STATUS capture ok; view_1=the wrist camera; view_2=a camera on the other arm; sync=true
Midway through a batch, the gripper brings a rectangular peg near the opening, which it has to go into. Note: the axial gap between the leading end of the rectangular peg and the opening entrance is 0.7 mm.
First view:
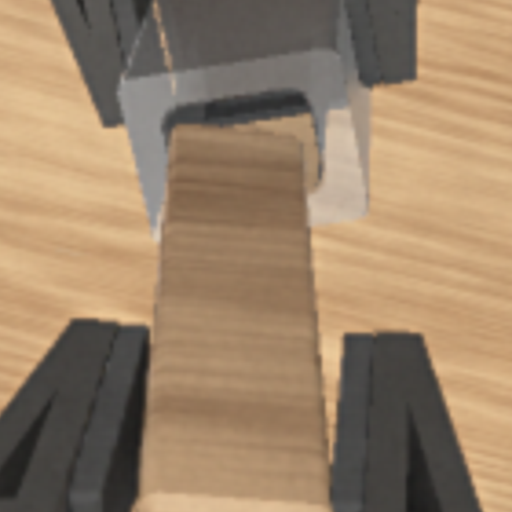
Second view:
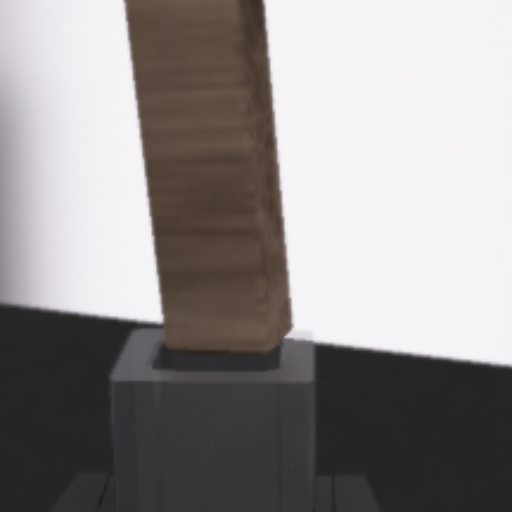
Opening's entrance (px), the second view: [217, 353]
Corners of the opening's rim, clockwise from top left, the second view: [161, 338], [281, 339], [278, 370], [148, 369]
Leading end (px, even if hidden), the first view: [233, 169]
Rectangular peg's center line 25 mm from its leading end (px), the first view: [232, 292]

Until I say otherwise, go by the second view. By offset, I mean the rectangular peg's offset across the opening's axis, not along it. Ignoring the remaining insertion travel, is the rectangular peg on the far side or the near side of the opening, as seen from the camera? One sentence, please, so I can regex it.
It is on the far side.
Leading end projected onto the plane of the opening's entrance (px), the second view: [231, 349]
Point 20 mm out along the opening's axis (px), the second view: [214, 174]
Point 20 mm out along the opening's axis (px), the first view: [226, 247]
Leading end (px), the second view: [231, 343]

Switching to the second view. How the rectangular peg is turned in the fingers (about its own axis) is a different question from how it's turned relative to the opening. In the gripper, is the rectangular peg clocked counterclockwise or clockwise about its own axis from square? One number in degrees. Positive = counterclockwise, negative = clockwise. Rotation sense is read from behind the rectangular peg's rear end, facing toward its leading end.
-6
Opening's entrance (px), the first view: [244, 150]
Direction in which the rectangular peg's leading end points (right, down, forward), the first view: [-0.07, -0.36, 0.93]

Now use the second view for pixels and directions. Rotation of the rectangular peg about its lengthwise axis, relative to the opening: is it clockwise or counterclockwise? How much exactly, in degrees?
18° clockwise

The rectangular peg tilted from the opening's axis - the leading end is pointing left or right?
Right
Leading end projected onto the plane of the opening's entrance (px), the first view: [233, 166]
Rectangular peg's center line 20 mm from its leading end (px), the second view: [212, 166]

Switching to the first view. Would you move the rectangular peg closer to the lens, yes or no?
Yes

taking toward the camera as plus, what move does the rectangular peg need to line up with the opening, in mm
+2 mm
